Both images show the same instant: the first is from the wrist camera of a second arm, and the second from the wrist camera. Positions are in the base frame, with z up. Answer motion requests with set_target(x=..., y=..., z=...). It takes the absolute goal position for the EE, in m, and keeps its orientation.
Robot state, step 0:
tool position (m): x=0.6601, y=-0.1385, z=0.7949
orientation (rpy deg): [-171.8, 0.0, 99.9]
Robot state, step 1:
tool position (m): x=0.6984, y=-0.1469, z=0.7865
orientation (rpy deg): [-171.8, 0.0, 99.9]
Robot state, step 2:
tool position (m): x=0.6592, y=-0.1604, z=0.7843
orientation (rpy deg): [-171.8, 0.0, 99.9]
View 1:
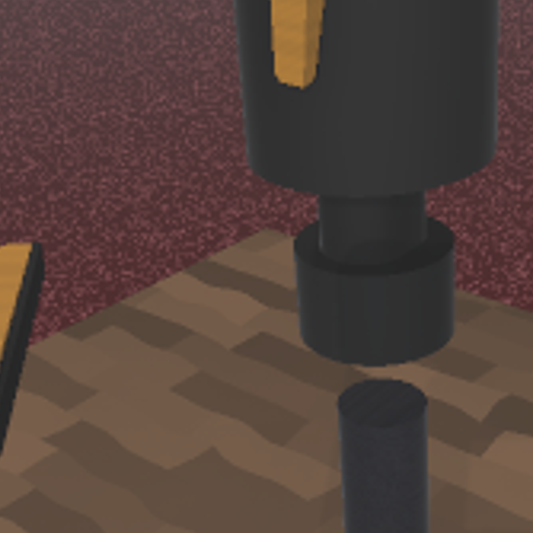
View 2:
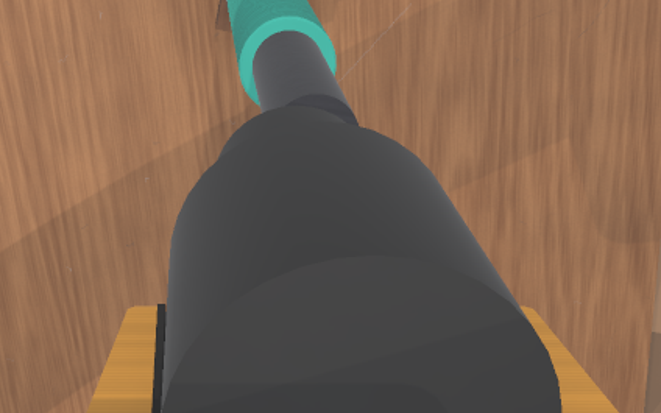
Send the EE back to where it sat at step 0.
set_target(x=0.6601, y=-0.1385, z=0.7949)

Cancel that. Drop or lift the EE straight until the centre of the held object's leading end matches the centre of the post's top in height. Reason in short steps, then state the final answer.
Now at x=0.6592, y=-0.1604, z=0.7843
Move by x=0.0000, y=0.0000, z=-0.0198
x: 0.6592 + 0.0000 = 0.6592
y: -0.1604 + 0.0000 = -0.1604
z: 0.7843 - 0.0198 = 0.7645
Answer: set_target(x=0.6592, y=-0.1604, z=0.7645)
